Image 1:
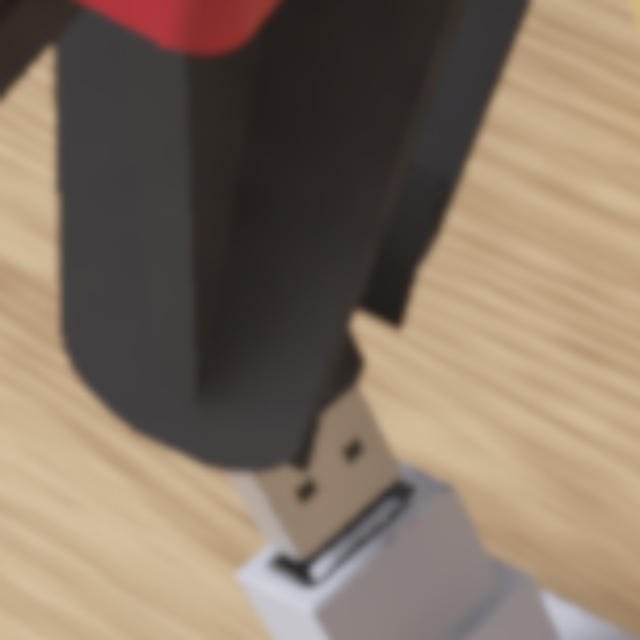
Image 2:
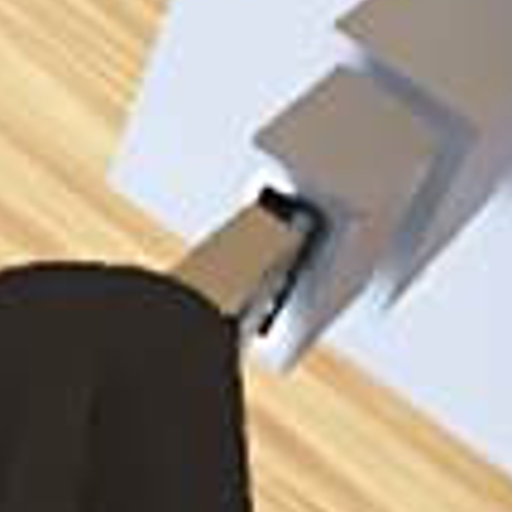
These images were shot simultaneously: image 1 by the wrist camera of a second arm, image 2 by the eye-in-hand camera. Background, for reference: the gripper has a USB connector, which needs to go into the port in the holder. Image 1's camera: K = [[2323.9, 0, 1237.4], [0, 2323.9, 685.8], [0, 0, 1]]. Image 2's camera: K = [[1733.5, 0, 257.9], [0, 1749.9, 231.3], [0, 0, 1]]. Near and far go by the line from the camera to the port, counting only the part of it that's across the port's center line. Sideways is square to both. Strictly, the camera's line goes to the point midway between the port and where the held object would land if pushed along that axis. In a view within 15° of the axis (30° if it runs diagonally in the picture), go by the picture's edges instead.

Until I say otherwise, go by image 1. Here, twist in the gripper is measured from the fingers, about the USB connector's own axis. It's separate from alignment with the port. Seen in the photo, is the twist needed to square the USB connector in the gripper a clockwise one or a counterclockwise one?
It's a counterclockwise twist.
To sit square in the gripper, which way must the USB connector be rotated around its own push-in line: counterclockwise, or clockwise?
It must be rotated counterclockwise, by 19 degrees.
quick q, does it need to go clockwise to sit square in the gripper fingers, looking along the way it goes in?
no
